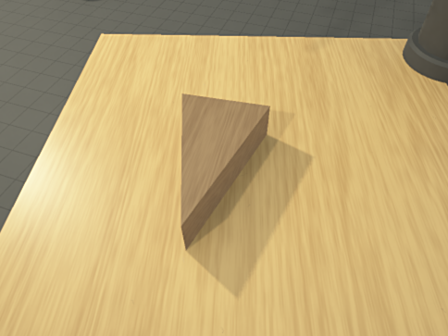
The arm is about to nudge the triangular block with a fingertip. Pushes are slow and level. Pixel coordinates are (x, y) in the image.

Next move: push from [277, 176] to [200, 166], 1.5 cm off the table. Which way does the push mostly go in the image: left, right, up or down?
left

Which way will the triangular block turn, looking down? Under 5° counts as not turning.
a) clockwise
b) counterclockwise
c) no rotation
a
